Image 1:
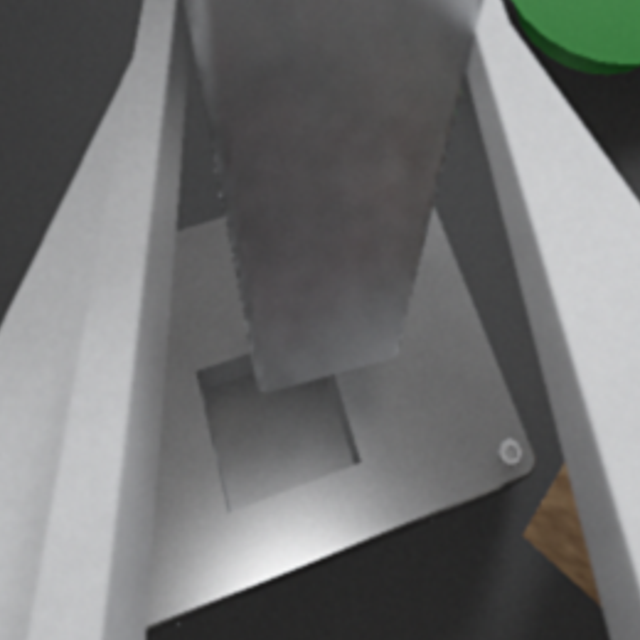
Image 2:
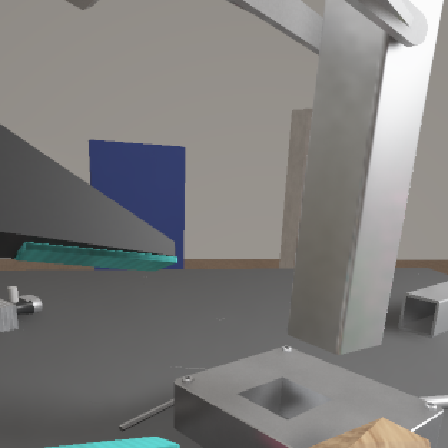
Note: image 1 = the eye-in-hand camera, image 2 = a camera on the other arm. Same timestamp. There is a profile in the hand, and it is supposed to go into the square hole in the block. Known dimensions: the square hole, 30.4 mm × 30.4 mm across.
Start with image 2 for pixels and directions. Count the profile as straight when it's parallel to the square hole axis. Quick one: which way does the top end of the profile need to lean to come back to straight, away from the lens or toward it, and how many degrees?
Toward the lens, 2°

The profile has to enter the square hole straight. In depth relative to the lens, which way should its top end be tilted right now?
Toward the lens

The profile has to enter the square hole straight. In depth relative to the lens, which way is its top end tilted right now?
Away from the lens

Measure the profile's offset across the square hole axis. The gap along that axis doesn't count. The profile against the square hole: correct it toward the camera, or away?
toward the camera

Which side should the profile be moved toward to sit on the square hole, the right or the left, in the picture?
left

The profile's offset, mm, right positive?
18.4 mm
